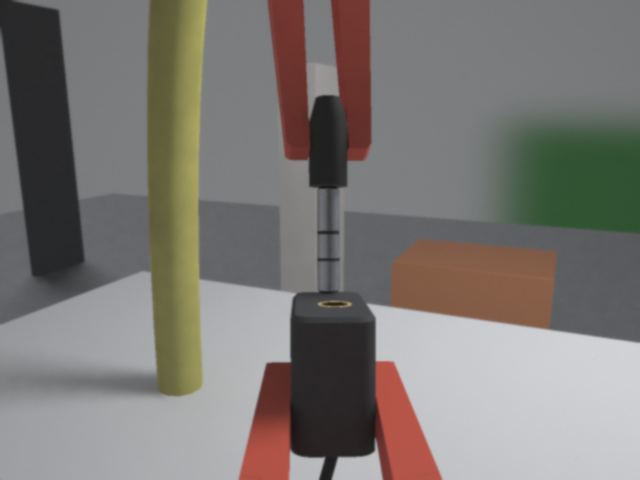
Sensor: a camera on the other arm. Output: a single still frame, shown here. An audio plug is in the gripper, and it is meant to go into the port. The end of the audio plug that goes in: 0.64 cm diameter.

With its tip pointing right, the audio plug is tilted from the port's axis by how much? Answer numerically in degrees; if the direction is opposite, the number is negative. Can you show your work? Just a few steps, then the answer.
Tip at (328,293)
50 mm back along its center line: (327,115)
If it were straight, that would be at (328,113)
The difference has a component of 0.7 px left
At about 3.59 px/mm, that's 0.7 / 3.59 = 0.2 mm
Its rear end leans asin(0.2 / 50) = 0° that way
Answer: 0

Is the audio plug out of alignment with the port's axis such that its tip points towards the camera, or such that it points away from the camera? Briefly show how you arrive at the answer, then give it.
Tip at (328,293)
50 mm back along its center line: (327,115)
If it were straight, that would be at (328,113)
The difference has a component of 1.9 px away from the camera
At about 0.61 px/mm, that's 1.9 / 0.61 = 3.1 mm
Its rear end leans asin(3.1 / 50) = 4° that way, so its tip points towards the camera
Answer: towards

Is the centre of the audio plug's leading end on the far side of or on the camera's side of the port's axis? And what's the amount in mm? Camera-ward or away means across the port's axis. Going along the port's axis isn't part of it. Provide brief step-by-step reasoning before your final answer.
Tip at (328,293), port at (334,304)
Gap along the axis ≈ 0.3 mm
Pushed straight in, it lands at (328,294)
Its miss has a component of 9.9 px away from the camera
Scale that way ≈ 0.62 px/mm
Offset = 9.9 / 0.62 = 16.0 mm
Answer: 16.0 mm to the far side
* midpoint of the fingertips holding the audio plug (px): (327,154)
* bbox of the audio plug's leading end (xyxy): [320, 292, 336, 293]
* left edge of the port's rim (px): (321,304)
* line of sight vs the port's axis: 80°
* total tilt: 4°
